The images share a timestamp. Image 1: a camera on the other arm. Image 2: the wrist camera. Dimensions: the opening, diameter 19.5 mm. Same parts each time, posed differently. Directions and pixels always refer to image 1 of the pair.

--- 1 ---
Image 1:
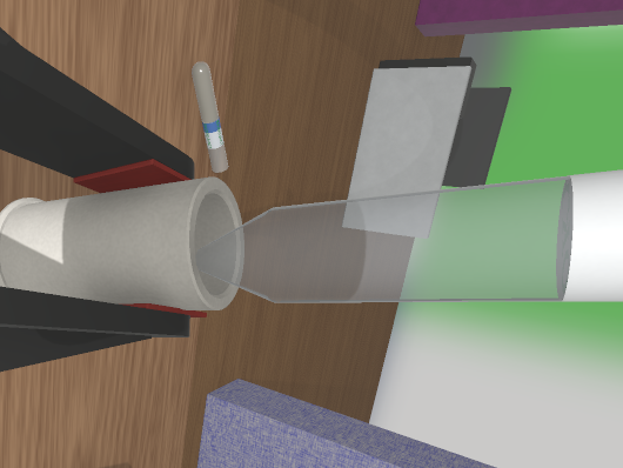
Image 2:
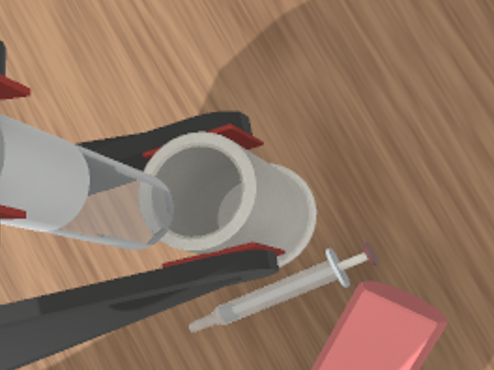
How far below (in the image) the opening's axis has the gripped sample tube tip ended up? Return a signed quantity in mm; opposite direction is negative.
3
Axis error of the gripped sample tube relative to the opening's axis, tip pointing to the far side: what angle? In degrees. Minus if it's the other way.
0

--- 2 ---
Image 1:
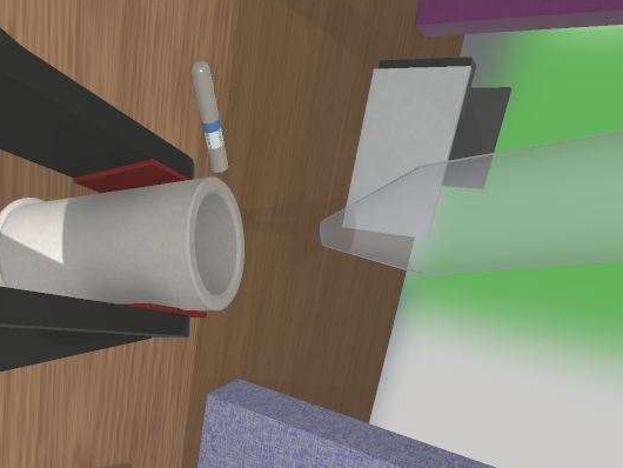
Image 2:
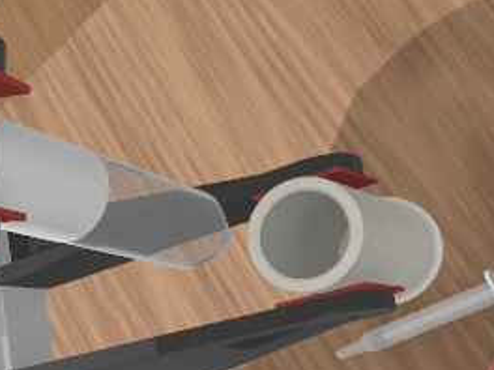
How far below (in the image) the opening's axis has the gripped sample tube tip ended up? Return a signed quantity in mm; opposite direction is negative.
-1
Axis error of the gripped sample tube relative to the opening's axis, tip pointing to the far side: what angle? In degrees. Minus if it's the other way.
-2
